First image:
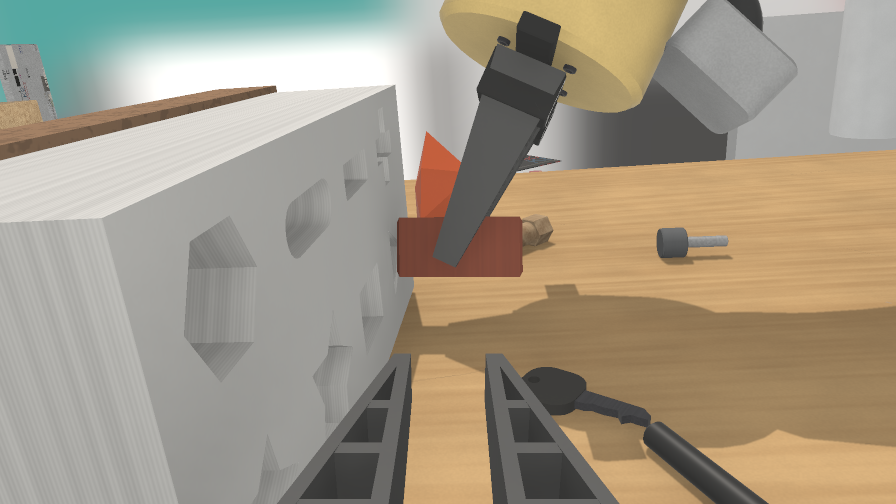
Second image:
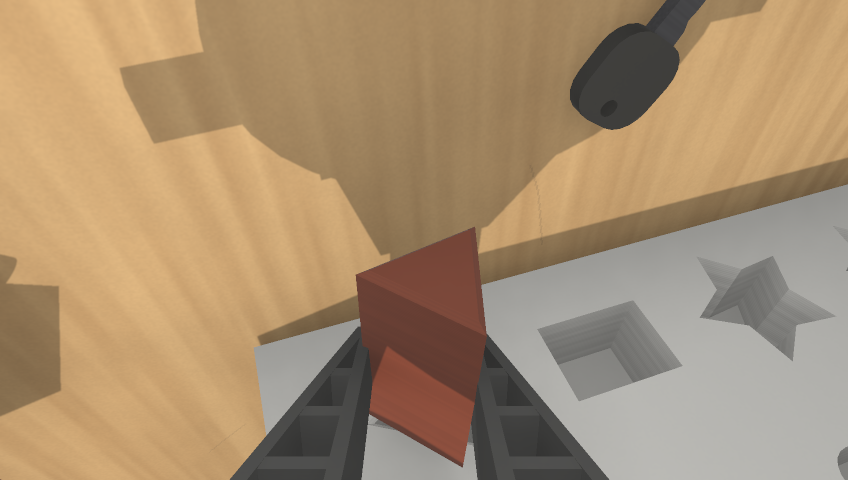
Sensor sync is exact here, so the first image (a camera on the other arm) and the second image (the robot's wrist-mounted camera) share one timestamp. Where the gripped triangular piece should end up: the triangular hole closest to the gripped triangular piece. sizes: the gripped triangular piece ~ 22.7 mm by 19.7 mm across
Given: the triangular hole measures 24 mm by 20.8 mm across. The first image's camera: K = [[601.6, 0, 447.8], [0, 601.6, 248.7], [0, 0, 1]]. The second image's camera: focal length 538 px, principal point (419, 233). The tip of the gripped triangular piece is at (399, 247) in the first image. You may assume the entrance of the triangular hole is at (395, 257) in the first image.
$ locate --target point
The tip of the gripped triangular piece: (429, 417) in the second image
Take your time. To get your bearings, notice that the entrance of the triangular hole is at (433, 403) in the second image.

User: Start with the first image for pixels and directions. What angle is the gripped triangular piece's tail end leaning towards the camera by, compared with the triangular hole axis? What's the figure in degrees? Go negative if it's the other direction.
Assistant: +1.1

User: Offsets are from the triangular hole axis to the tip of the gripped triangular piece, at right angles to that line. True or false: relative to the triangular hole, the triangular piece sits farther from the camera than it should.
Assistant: True

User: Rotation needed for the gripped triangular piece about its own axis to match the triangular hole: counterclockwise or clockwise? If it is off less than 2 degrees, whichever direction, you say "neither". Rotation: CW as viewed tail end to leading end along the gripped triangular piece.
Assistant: Counterclockwise

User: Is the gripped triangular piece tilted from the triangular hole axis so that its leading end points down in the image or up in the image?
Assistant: Up
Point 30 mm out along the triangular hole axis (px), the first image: (471, 254)
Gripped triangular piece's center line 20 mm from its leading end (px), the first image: (450, 246)
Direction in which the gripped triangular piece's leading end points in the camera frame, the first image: [-0.99, 0.00, 0.12]
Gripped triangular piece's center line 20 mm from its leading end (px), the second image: (432, 368)
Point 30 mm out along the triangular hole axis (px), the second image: (435, 328)
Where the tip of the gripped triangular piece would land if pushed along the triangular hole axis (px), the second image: (429, 420)
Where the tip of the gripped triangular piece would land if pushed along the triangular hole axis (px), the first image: (395, 247)

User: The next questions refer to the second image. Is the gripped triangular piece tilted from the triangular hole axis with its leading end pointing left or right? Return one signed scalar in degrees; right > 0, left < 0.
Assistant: -1.0

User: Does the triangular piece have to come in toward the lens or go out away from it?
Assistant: out

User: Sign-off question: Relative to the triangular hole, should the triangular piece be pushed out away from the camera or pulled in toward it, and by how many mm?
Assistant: Out away from the camera, 4.1 mm
